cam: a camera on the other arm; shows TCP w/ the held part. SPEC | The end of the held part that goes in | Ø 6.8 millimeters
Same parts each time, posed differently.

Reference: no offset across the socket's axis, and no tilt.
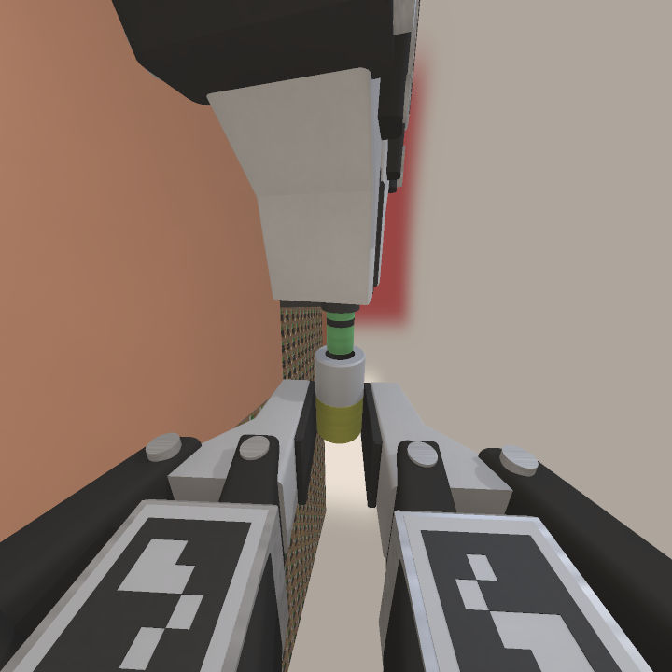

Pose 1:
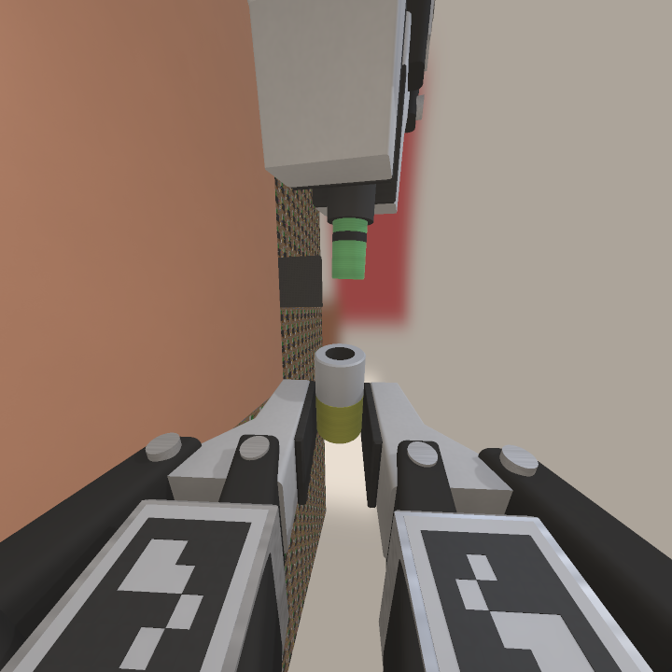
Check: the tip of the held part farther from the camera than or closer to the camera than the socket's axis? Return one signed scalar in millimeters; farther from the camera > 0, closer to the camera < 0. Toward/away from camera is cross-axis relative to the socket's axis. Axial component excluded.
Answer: -5
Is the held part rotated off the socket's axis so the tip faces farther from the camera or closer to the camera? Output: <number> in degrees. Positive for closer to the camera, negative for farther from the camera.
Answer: 7
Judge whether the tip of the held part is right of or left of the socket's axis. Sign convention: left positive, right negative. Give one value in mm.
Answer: -2
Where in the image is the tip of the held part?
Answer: (347, 278)
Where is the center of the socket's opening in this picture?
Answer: (340, 353)

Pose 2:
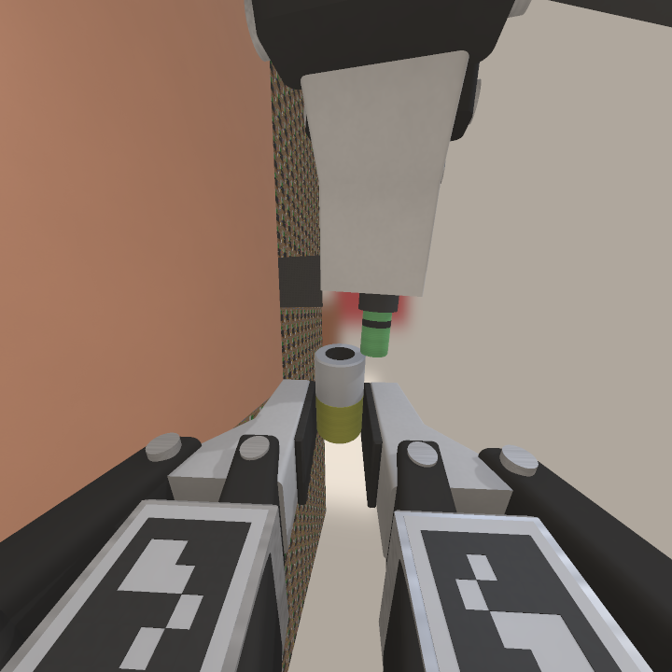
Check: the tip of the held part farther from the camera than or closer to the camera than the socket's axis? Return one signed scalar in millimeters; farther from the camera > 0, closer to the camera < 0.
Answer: -1
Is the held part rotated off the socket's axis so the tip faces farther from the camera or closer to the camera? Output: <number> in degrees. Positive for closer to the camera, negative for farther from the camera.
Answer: 7
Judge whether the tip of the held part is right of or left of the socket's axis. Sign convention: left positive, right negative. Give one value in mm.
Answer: -8
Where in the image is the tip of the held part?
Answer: (373, 352)
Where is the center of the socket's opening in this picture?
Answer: (340, 353)
